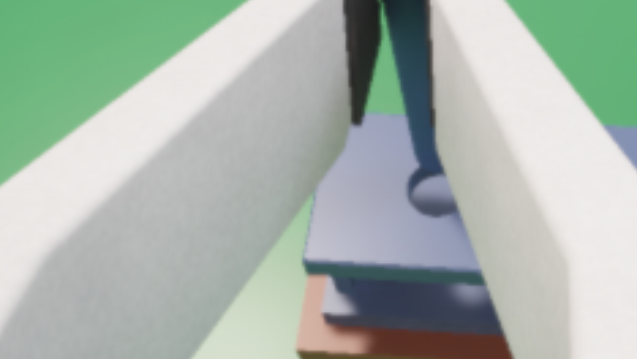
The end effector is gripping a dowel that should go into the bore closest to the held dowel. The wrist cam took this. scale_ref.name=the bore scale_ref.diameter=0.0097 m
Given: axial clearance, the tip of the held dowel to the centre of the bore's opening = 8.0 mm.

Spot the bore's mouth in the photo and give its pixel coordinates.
x=437, y=188

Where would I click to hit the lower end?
x=438, y=150

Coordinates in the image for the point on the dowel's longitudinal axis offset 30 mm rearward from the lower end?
x=421, y=50

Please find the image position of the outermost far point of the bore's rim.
x=434, y=160

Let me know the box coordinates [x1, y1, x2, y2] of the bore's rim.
[406, 160, 468, 217]

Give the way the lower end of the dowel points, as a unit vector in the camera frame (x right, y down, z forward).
[0.03, 0.57, 0.82]

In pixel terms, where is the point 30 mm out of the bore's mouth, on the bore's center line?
x=423, y=88

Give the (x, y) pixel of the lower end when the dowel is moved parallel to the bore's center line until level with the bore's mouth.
x=441, y=174

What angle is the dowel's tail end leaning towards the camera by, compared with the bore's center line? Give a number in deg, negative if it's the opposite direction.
2

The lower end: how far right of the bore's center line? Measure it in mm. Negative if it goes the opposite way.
1

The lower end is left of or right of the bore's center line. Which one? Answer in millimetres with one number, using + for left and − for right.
-1

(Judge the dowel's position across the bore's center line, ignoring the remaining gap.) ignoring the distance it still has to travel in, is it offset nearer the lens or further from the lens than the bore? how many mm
further from the lens, 2 mm

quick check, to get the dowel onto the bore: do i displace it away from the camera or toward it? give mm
toward the camera, 2 mm
